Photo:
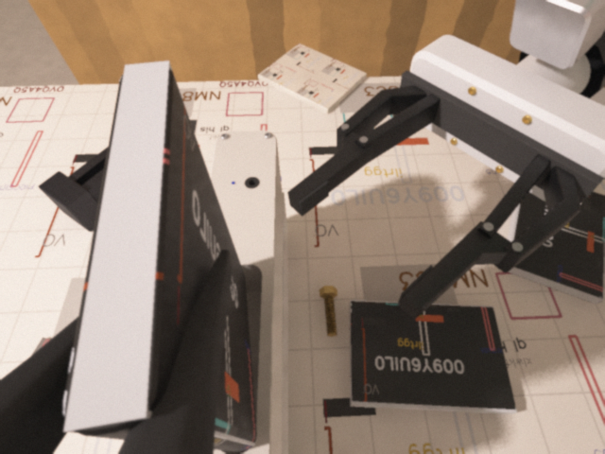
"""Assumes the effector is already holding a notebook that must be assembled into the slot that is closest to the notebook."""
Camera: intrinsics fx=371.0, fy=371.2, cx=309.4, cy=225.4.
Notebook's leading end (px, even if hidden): [236, 349]
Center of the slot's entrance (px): [241, 346]
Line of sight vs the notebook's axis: 17 deg
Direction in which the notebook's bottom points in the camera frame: [0.00, 0.53, 0.85]
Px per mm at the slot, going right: 2.4
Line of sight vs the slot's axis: 17 deg
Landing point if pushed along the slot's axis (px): [236, 349]
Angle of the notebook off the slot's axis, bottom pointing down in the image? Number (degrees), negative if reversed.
0
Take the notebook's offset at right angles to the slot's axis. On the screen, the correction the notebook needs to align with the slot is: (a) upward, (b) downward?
(a) upward
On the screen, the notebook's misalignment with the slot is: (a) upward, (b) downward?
(b) downward
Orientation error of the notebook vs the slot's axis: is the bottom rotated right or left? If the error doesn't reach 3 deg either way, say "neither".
neither
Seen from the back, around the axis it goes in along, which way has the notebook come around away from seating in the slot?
Counterclockwise
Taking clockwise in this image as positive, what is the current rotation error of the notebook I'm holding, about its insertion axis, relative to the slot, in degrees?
-7°
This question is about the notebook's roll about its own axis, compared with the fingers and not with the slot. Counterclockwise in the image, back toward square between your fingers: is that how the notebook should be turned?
No
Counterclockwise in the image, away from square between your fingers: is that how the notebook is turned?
Yes
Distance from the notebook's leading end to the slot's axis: 2 mm
